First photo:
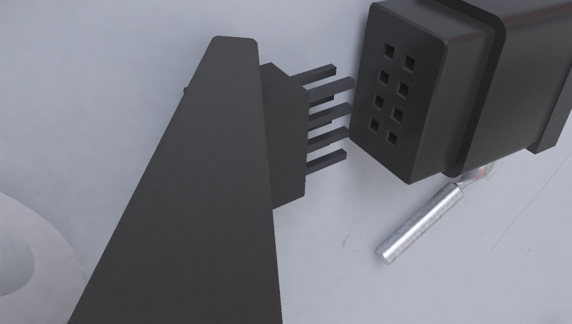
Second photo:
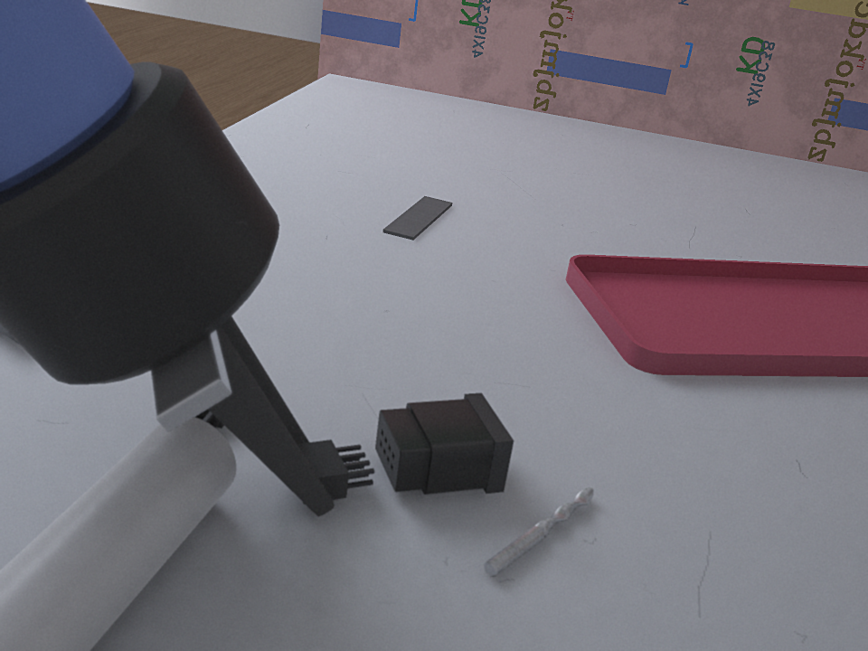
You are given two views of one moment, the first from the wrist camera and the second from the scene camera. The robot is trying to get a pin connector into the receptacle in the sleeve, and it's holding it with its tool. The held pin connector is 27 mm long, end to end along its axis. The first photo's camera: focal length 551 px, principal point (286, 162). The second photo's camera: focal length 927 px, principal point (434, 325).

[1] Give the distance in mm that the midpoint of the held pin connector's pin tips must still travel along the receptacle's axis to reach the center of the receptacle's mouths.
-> 8 mm
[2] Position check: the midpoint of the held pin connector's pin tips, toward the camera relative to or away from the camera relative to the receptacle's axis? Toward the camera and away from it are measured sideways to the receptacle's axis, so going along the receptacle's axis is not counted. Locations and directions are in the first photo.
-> Away
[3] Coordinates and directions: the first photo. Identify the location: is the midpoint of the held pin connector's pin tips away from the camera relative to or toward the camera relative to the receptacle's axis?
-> Away
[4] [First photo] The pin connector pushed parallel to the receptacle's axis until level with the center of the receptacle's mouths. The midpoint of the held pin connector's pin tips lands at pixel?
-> (374, 102)
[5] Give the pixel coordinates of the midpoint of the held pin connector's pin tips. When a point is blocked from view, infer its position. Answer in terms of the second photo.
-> (366, 464)
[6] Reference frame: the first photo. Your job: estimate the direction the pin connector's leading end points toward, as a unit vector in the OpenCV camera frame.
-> [0.84, -0.33, 0.44]
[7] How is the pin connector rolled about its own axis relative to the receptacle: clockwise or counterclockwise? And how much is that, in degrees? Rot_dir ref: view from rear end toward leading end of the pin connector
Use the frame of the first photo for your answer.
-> 0°
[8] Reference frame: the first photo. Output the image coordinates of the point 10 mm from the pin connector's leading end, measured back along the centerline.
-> (292, 129)
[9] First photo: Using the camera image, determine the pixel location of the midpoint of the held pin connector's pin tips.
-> (339, 112)
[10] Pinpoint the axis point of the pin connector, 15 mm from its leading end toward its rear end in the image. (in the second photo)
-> (328, 469)
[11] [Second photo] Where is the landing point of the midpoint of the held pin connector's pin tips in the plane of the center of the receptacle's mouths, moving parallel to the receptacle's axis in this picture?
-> (388, 462)
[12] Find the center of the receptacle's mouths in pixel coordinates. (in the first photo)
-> (389, 96)
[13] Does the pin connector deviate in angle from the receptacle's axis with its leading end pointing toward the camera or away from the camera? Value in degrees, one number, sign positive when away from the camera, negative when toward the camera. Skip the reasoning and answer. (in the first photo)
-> -3
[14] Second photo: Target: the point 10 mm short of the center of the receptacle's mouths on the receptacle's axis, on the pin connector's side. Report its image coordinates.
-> (361, 452)
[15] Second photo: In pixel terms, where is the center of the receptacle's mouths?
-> (386, 450)
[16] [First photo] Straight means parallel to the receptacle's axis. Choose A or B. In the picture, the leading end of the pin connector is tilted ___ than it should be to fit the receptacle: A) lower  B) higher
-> B
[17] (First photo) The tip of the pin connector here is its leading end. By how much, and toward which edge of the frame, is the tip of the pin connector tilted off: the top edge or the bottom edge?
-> 3° toward the top edge
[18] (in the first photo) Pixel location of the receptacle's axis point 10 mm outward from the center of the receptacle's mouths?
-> (346, 109)
